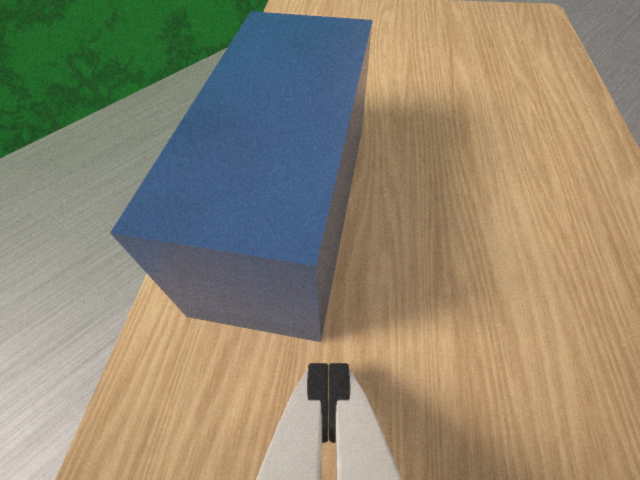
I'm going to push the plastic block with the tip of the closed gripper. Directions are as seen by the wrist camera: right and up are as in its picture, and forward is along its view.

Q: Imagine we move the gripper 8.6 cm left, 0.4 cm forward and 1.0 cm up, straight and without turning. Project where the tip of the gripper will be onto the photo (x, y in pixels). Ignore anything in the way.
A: (117, 341)

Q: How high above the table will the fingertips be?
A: 1.6 cm

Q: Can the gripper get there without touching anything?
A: Yes

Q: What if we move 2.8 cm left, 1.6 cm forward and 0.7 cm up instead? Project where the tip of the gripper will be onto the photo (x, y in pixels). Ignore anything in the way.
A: (263, 341)
